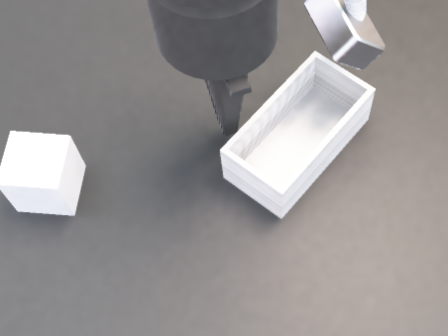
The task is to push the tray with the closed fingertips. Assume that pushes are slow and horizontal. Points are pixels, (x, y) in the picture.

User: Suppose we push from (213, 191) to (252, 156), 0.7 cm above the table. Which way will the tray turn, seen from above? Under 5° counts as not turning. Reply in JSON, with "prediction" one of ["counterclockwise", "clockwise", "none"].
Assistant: {"prediction": "clockwise"}
